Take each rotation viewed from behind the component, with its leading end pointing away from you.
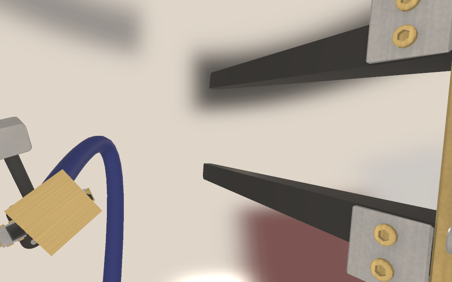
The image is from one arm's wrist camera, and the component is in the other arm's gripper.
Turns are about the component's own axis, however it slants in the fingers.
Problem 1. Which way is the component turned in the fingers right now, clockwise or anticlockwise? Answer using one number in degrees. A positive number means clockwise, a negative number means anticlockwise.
15

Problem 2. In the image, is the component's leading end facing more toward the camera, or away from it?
toward
